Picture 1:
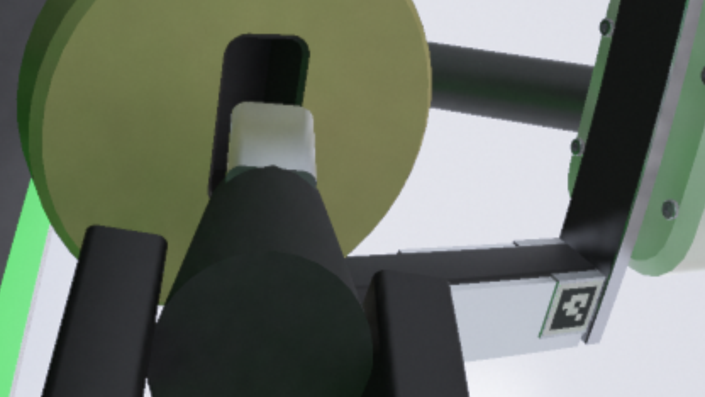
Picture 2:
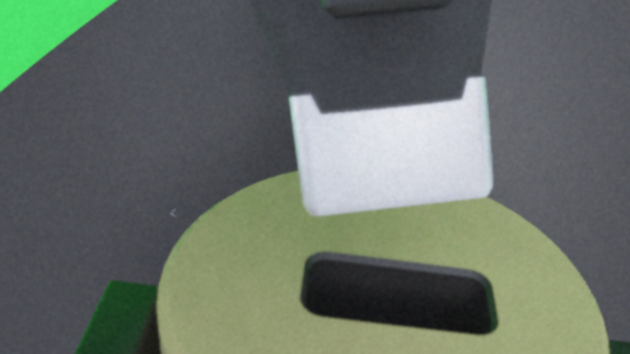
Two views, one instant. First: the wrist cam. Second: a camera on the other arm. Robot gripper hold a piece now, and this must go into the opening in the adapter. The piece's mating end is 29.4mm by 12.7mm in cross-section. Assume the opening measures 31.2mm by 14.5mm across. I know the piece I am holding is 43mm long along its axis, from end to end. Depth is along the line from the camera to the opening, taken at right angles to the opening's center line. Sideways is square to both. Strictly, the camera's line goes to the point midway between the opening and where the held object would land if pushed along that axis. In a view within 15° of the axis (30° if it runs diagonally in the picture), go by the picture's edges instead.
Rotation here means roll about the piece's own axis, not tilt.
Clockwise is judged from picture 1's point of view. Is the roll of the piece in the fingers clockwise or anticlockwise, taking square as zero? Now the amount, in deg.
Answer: Anticlockwise, 5°

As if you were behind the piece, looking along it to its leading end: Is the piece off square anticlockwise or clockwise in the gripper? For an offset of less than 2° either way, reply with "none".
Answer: Anticlockwise
